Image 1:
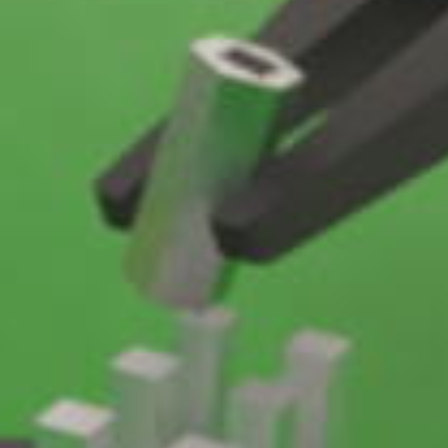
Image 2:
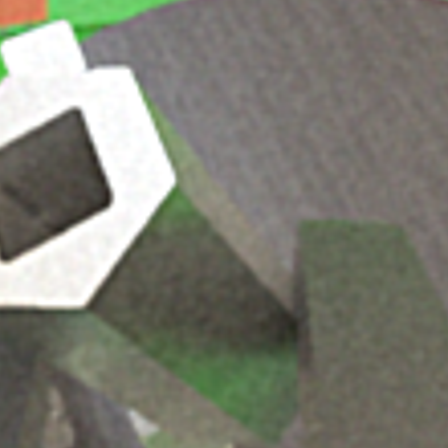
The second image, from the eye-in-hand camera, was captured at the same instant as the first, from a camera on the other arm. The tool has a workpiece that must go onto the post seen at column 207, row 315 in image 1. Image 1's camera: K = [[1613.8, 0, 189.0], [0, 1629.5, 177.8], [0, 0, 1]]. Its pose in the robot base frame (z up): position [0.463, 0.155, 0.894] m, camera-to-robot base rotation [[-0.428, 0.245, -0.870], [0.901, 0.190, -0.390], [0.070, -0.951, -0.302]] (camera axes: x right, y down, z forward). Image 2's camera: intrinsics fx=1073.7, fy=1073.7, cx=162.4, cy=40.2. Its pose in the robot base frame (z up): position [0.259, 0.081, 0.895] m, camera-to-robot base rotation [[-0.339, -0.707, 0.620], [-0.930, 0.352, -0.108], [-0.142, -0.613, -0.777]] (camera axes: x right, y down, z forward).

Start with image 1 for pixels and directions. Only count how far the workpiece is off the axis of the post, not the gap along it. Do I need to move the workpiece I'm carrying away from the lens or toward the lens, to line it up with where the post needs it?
I need to move it toward the lens.
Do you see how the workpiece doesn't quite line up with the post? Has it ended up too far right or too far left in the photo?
It's ended up too far left.
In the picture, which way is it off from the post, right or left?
left
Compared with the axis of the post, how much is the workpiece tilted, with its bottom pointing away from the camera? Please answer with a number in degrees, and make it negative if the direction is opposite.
6
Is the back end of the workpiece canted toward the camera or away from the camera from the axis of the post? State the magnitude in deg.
Toward, 6 degrees
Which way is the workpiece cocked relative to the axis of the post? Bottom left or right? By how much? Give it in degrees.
Left, 13 degrees
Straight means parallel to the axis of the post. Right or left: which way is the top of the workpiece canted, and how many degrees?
Right, 13 degrees
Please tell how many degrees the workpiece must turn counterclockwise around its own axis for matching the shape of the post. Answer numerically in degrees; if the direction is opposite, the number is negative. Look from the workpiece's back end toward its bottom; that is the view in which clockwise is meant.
1
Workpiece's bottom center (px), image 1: (173, 285)
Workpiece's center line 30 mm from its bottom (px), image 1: (245, 70)
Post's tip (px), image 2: (165, 381)
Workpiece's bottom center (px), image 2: (237, 356)
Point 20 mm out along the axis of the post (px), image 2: (118, 259)
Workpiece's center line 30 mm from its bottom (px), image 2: (51, 191)
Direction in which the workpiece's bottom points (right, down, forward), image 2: [0.37, 0.51, 0.78]
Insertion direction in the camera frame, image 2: [0.14, 0.61, 0.78]
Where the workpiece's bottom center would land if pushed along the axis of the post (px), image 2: (239, 368)
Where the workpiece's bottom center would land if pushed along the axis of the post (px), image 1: (172, 303)
